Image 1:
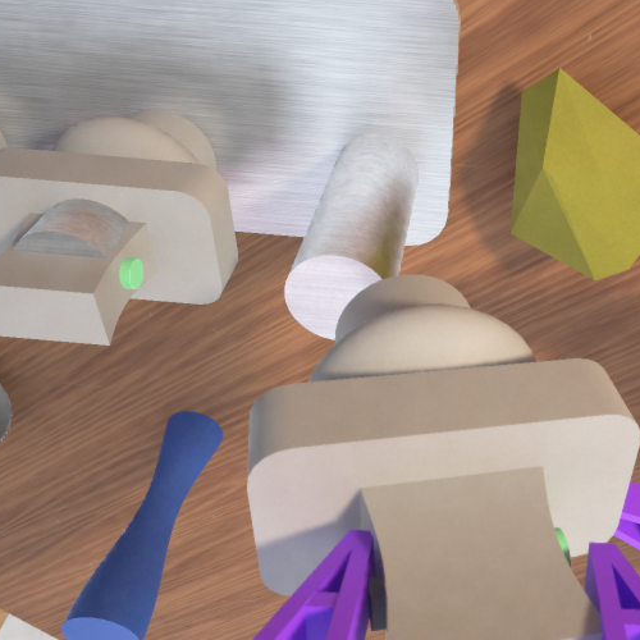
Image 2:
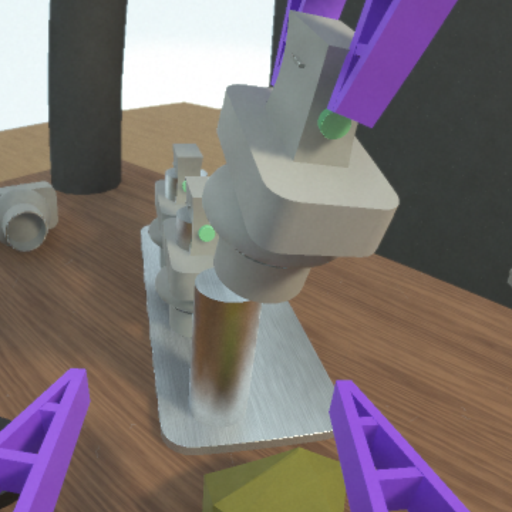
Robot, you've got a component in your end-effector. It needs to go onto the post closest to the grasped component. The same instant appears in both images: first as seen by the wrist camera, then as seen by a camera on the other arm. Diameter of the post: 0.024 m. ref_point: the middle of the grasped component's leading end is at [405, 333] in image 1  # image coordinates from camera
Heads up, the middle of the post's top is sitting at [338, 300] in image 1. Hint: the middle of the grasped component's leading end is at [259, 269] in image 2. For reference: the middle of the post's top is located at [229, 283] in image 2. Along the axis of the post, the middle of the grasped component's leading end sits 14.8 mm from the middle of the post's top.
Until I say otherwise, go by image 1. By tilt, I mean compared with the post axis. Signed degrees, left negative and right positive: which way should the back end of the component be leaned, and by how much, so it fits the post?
-13.9°
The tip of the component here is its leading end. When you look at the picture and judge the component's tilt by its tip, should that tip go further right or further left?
The tip should go further right.
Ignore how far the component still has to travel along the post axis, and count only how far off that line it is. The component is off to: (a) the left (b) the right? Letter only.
b
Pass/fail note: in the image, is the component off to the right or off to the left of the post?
Off to the right
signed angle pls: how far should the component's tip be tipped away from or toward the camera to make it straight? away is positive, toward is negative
-7.9°
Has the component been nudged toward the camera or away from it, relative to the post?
Toward it
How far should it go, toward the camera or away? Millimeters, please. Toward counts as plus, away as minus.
-8 mm
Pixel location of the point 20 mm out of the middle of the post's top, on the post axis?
[319, 360]
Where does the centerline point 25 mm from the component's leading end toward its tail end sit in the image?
[427, 416]
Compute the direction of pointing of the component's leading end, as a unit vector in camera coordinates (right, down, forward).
[-0.21, -0.56, 0.80]
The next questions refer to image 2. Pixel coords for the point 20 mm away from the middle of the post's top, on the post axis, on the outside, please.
[234, 230]
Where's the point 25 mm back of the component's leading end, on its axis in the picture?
[281, 203]
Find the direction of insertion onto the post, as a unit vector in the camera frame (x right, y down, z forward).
[-0.05, 0.90, 0.43]
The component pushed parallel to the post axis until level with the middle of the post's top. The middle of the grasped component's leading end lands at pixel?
[254, 309]
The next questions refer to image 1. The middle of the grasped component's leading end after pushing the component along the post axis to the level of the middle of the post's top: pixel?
[413, 290]
